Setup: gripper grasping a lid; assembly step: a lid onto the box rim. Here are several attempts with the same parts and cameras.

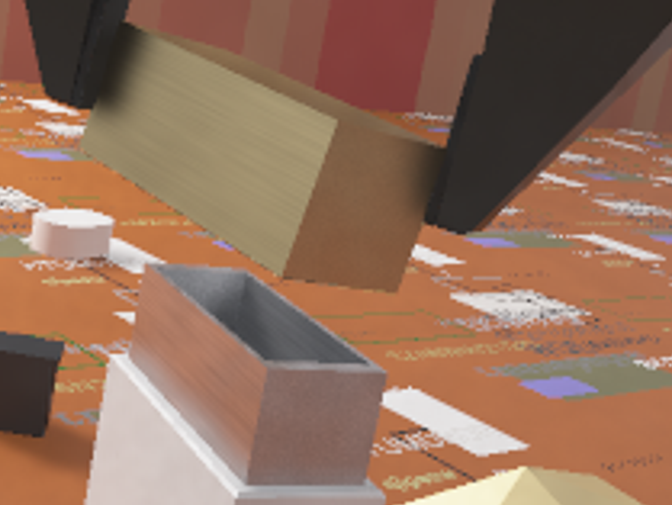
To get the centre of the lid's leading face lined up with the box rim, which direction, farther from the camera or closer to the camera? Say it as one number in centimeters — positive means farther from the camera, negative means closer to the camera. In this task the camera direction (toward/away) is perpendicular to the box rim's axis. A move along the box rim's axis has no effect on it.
0.32

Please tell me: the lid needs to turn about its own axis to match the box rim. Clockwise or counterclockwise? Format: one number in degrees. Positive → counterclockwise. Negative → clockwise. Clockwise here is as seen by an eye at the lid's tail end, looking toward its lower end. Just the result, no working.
-14

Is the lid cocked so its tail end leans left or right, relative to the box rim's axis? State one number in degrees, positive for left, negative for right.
-9

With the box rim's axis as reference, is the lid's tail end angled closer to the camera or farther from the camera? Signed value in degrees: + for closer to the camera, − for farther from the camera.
-1

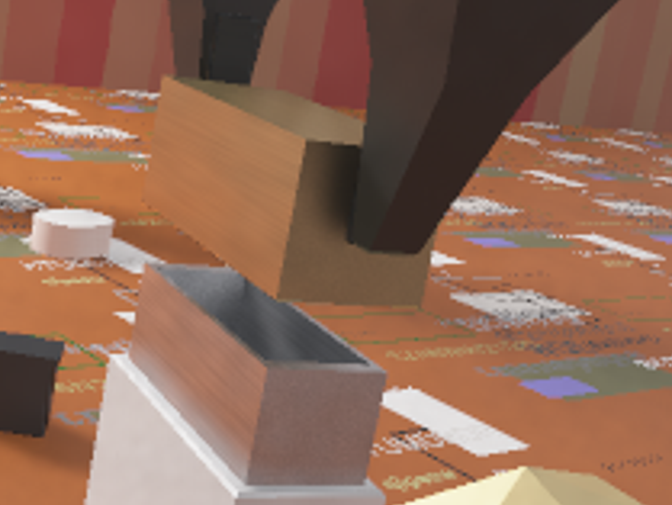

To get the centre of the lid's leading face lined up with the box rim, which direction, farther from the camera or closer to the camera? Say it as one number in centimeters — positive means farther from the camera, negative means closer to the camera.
-0.01

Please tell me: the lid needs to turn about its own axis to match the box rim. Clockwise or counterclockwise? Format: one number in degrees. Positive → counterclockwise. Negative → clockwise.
0

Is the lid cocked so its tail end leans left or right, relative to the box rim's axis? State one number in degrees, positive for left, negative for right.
0

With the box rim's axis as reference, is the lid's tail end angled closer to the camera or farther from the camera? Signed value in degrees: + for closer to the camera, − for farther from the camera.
0

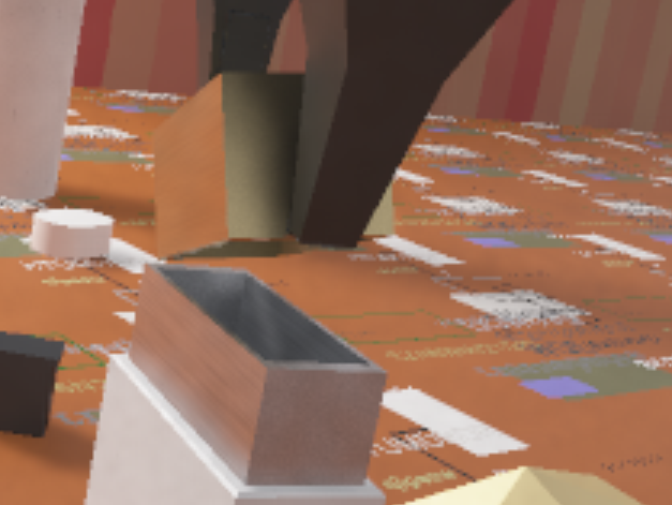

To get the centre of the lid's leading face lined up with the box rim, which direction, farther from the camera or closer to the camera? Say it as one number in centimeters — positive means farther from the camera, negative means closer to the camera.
0.46

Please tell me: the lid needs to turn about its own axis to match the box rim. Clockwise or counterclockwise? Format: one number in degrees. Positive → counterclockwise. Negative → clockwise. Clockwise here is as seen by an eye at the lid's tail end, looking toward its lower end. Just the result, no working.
12

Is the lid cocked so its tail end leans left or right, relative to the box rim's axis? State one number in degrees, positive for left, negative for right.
13

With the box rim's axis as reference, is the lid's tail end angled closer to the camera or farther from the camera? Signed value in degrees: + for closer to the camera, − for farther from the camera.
-15

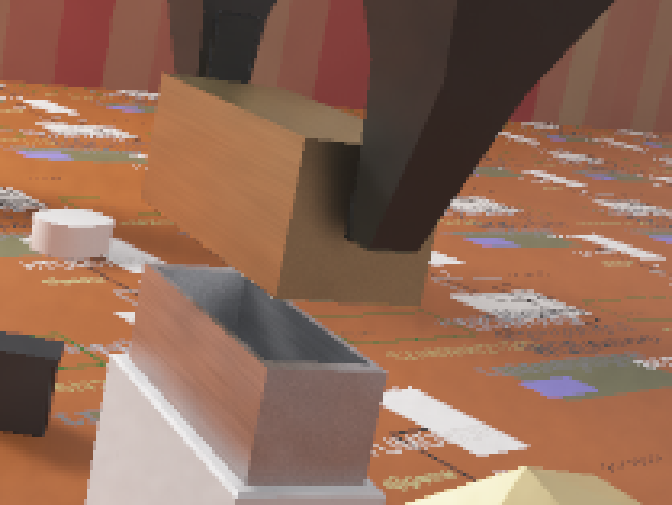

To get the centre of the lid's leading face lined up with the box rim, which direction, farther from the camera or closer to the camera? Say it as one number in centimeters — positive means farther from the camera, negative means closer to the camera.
0.00

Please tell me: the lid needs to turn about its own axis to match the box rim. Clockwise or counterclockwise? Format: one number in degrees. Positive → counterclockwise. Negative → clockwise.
0

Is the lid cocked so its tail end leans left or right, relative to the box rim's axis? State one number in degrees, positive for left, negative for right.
0

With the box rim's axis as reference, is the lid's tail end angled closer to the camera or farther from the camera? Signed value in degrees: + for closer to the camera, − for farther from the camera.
0

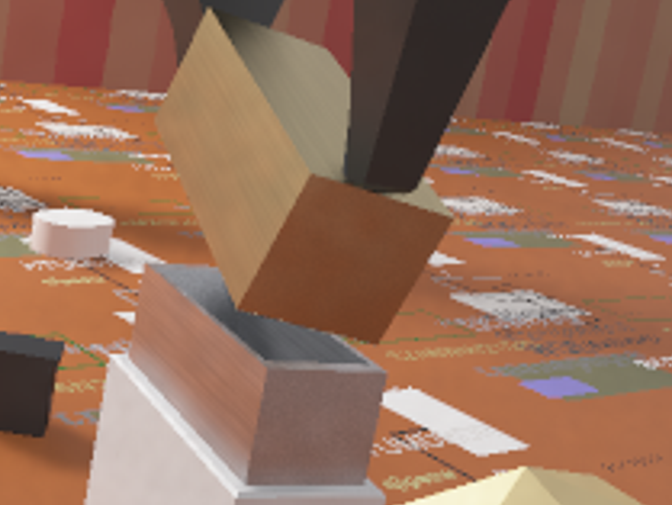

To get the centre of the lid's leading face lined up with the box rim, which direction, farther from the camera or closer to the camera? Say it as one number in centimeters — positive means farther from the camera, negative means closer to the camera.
0.11

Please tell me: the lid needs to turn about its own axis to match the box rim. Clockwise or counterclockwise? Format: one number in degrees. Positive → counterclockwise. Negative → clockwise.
3

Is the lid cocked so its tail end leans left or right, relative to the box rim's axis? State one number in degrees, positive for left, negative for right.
-16

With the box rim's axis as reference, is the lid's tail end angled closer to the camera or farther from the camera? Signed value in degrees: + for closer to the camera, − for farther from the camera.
12

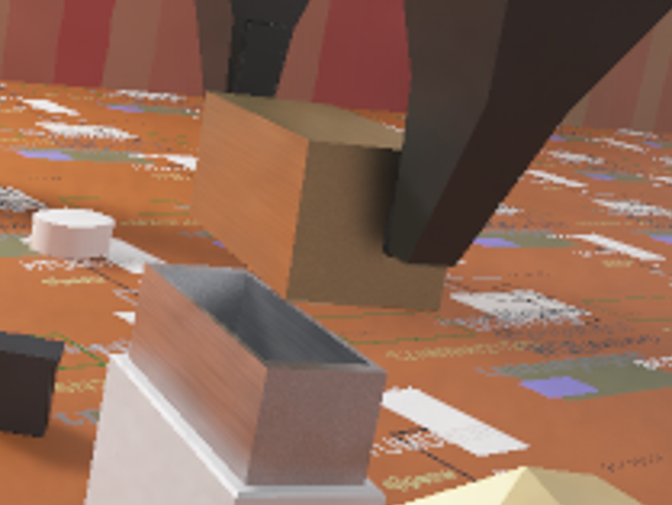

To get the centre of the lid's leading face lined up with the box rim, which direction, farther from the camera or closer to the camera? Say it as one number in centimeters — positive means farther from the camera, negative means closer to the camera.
-0.25

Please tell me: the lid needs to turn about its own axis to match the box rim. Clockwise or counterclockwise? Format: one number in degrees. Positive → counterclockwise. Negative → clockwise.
8

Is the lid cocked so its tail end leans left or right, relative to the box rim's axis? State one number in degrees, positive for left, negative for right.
2

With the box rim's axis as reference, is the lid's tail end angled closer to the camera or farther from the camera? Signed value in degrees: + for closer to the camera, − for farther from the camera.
-1

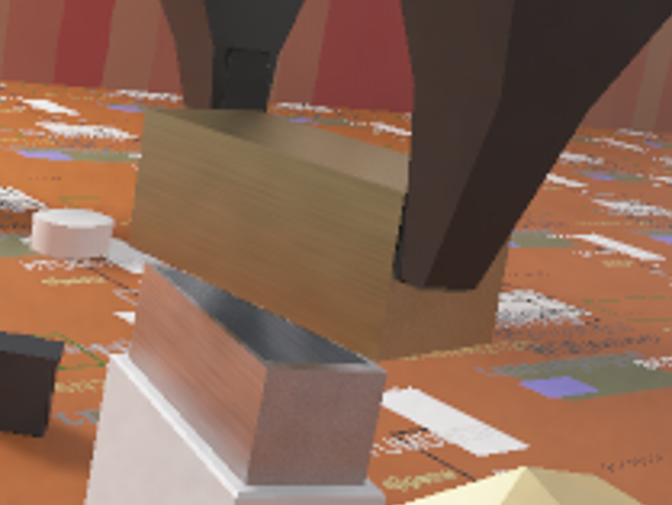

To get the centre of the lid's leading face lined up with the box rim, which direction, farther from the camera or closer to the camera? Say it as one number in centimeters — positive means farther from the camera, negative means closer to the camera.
1.17

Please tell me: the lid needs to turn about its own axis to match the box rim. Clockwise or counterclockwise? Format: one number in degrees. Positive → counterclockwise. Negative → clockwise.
-17

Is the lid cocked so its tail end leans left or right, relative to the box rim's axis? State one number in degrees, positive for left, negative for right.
2

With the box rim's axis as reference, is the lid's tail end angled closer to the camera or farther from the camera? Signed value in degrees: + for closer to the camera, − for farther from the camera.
1

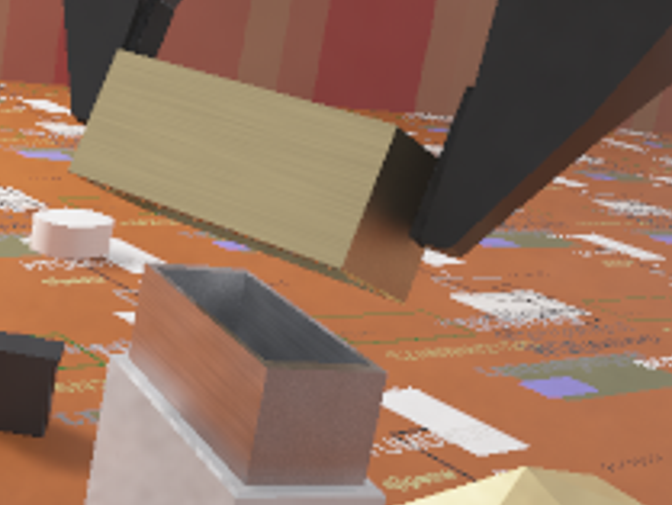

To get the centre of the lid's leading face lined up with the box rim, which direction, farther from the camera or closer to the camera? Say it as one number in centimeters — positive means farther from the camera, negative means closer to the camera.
-0.51

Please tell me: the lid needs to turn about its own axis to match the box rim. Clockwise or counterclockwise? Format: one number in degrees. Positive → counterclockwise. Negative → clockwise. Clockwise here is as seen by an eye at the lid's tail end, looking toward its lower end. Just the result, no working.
-29

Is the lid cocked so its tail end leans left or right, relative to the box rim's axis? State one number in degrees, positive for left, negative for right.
-11

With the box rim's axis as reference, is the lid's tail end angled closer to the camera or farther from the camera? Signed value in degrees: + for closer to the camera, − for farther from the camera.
-16
